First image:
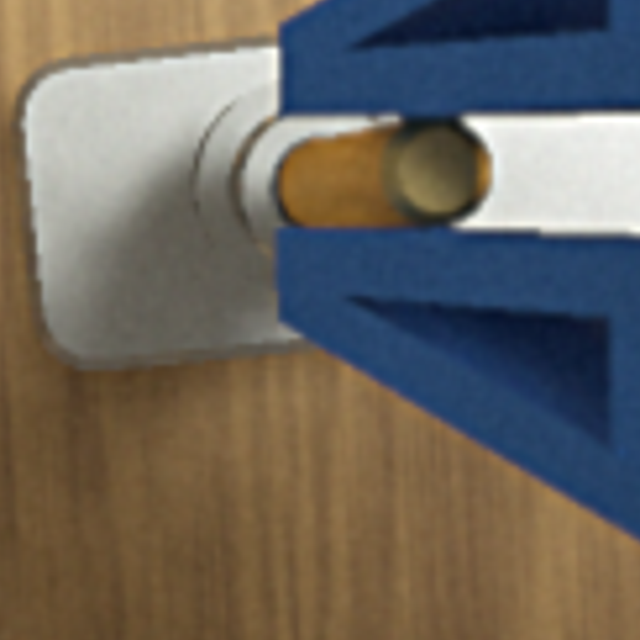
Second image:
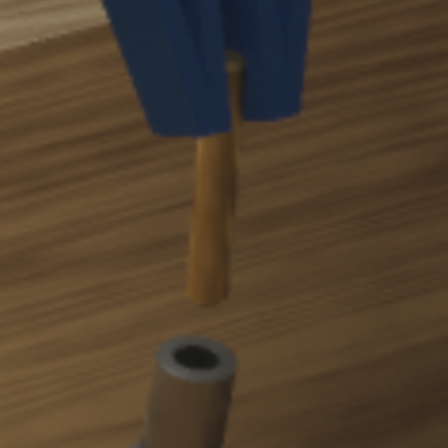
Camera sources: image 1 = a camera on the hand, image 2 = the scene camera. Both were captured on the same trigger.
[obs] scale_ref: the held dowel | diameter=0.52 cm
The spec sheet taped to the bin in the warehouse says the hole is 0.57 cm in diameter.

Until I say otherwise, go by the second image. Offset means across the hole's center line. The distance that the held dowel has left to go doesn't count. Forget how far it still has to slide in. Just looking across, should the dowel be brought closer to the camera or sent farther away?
farther away
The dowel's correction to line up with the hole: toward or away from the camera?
Away
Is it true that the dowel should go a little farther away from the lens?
Yes
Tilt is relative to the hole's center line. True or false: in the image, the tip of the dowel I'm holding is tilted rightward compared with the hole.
True
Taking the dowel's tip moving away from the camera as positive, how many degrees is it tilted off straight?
-3.6°
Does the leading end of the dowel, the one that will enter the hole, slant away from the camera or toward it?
toward
